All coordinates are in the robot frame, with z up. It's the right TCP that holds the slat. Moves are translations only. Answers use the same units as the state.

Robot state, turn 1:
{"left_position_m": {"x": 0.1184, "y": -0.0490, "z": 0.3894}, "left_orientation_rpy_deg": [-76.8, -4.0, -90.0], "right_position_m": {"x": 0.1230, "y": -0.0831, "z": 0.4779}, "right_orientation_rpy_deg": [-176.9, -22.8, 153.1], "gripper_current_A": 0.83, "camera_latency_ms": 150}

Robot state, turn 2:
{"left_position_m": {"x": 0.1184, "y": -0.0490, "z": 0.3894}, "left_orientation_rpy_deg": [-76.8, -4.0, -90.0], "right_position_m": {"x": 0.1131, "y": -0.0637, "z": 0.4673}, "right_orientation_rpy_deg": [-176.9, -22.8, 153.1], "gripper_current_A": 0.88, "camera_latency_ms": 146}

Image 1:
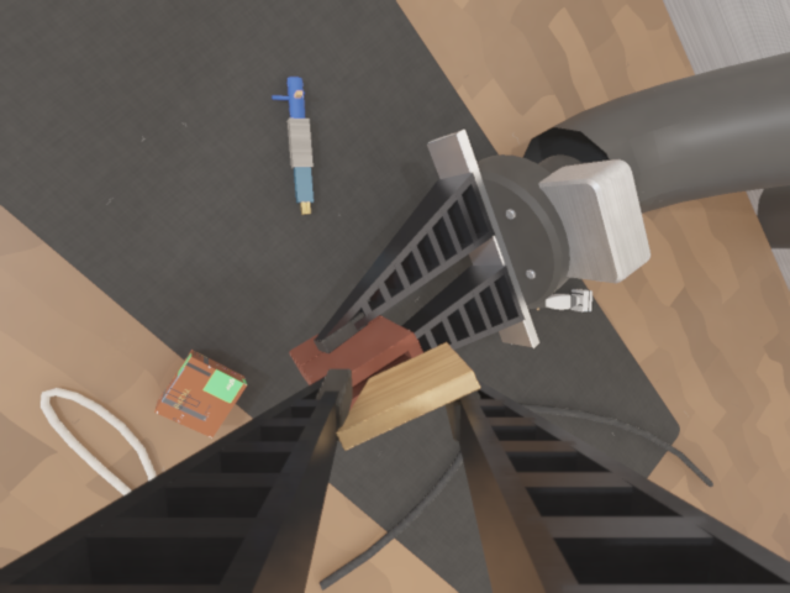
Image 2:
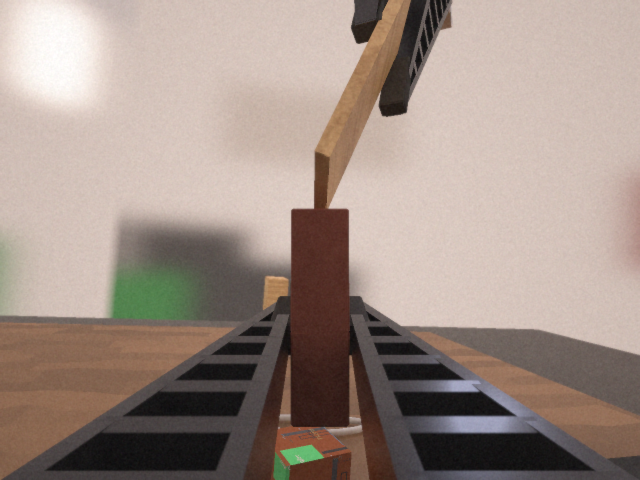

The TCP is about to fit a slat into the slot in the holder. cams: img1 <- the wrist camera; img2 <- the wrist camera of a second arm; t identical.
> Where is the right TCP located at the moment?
{"x": 0.1131, "y": -0.0637, "z": 0.4673}

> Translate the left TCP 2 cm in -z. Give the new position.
{"x": 0.1184, "y": -0.0490, "z": 0.3694}

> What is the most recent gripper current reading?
0.88 A

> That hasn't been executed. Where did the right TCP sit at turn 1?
{"x": 0.1230, "y": -0.0831, "z": 0.4779}
